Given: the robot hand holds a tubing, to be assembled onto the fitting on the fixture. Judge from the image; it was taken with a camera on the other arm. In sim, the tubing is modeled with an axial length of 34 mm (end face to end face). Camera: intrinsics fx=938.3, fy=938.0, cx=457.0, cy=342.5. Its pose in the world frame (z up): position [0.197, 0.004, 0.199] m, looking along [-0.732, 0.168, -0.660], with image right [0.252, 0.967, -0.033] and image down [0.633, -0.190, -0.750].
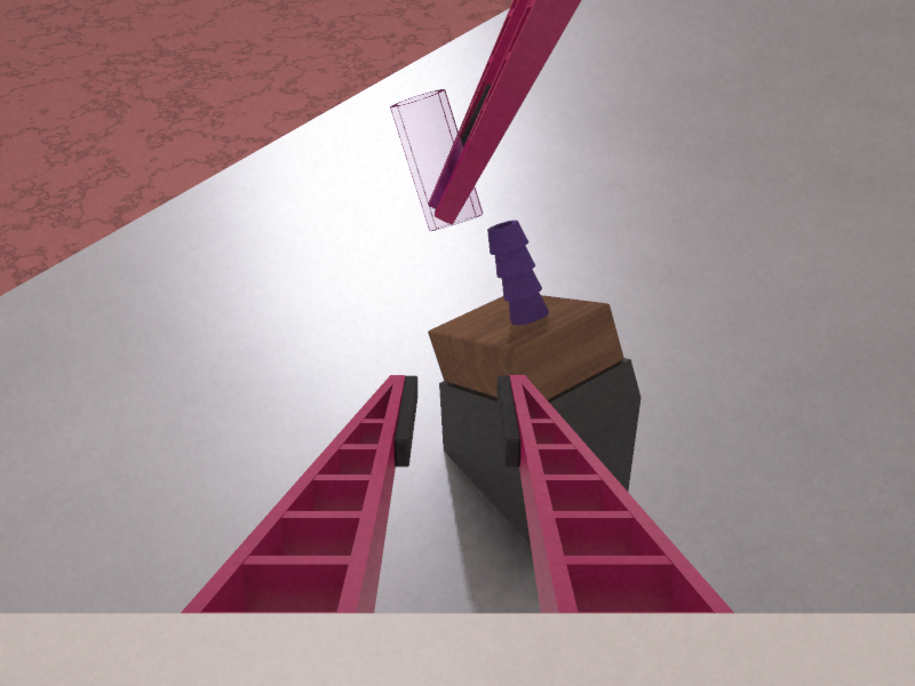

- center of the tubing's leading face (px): (456, 223)
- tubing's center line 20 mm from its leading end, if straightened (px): (433, 150)
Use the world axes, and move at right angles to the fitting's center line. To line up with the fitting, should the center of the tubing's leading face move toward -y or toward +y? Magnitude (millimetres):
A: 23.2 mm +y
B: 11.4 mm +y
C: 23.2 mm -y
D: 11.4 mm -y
B
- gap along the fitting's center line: 4.5 mm
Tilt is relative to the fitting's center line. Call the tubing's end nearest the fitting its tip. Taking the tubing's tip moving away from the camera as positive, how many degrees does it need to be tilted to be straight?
7°
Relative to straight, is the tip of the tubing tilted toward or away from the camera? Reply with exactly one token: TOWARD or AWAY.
TOWARD
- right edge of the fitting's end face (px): (517, 220)
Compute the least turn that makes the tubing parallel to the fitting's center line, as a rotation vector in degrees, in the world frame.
[1, 7, 2]
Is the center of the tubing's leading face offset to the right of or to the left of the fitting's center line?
left
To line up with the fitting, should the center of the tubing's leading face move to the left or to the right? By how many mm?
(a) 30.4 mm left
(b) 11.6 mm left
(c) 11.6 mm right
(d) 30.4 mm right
c
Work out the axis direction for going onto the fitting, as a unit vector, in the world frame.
[0.44, 0.16, -0.88]
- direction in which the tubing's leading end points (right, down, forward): [0.30, 0.94, 0.17]
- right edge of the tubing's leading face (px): (483, 214)
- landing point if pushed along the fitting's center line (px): (461, 238)
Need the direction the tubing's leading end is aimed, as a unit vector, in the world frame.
[0.55, 0.14, -0.82]
